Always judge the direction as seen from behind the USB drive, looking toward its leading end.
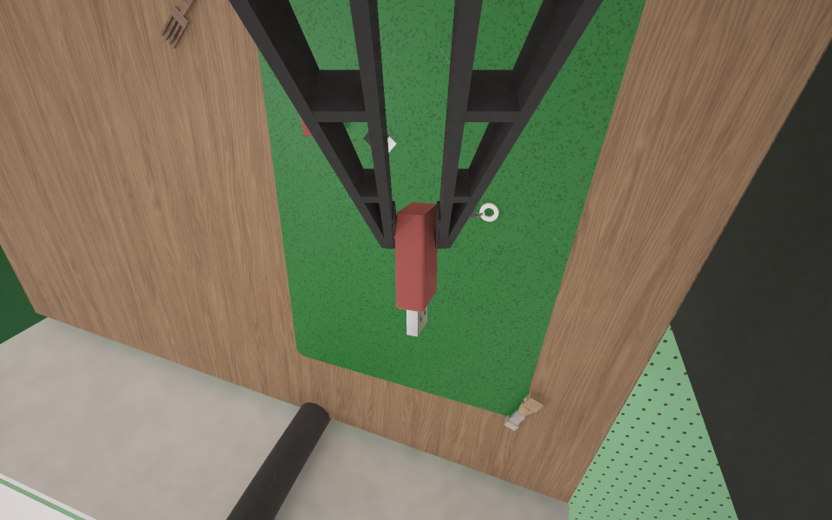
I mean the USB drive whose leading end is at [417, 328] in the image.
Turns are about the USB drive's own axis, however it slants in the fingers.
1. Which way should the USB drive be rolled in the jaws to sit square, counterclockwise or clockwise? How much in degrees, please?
Counterclockwise, 18 deg

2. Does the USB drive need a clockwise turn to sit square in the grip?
No
